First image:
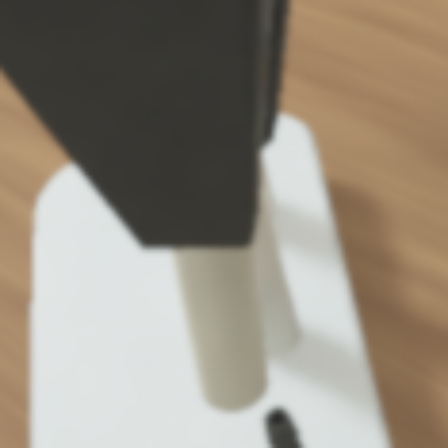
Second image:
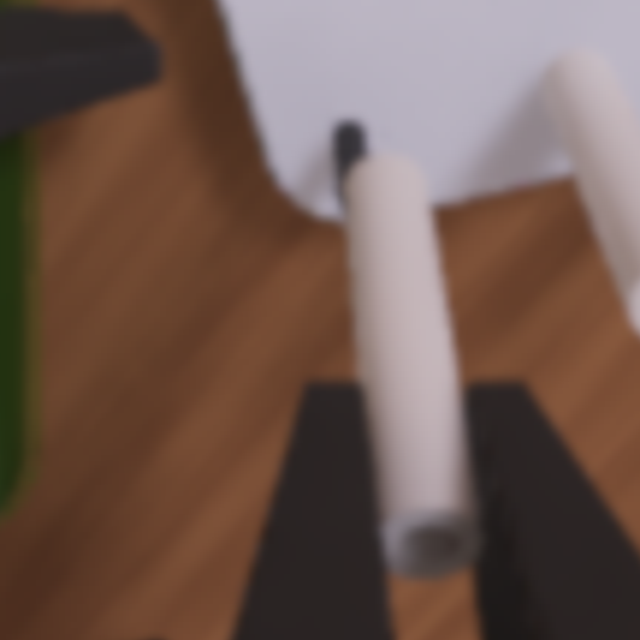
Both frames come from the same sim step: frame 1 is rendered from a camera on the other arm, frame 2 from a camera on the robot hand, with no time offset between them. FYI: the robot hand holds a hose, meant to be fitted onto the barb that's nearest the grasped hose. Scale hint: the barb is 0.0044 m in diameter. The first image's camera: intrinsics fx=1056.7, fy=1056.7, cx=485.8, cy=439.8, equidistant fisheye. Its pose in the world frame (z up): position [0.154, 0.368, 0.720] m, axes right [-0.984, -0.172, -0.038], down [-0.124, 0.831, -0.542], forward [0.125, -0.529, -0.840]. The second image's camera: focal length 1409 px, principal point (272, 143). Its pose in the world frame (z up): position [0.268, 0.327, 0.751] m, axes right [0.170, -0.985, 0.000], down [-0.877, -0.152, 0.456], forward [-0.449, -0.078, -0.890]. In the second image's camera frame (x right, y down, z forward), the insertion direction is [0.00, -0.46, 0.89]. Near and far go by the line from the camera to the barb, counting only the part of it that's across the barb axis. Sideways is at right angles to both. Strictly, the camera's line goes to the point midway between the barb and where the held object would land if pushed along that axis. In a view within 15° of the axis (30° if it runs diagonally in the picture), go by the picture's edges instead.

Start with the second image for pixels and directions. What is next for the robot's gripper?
Swing the hose's tail end 8° nearer to the camera, pivoting on its leading end. Move the hose 3.3 mm to the left and 4.5 mm further from the camera. Then slide it straight on.
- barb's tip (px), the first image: (276, 418)
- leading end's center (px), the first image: (233, 385)
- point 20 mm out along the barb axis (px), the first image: (239, 310)
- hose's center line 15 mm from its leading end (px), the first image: (220, 303)
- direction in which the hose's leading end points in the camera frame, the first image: [-0.09, 0.54, 0.83]
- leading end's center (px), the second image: (384, 185)
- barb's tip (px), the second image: (356, 210)
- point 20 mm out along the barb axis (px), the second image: (368, 314)
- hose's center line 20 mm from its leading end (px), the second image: (400, 312)
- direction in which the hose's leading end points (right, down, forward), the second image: [-0.01, -0.57, 0.82]
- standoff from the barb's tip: 3.3 mm
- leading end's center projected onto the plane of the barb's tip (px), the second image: (382, 170)
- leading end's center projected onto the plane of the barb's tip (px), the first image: (240, 400)

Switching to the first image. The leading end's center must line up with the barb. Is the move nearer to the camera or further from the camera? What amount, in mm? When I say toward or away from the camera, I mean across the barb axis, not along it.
nearer, 4.4 mm
